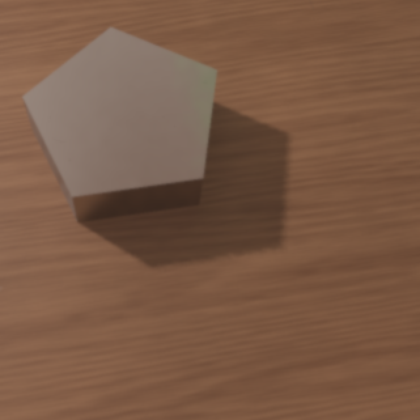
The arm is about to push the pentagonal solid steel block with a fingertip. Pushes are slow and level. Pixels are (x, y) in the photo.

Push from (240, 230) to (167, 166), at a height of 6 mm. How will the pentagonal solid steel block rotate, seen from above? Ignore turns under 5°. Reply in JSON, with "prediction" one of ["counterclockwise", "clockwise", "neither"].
{"prediction": "neither"}
